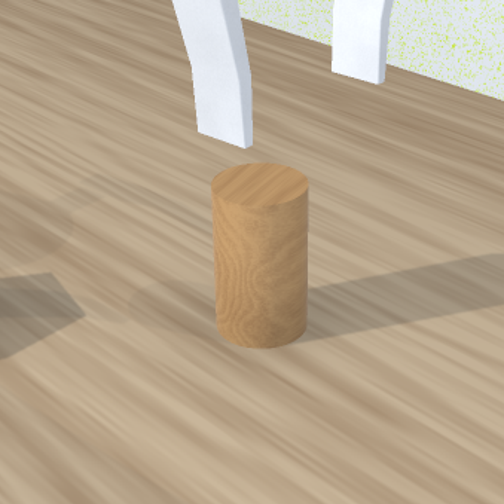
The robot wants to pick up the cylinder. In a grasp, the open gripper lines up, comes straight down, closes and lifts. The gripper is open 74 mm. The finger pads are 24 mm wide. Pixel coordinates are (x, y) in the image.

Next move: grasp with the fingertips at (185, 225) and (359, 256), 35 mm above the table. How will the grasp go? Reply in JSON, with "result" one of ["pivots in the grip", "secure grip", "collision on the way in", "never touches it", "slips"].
{"result": "secure grip"}
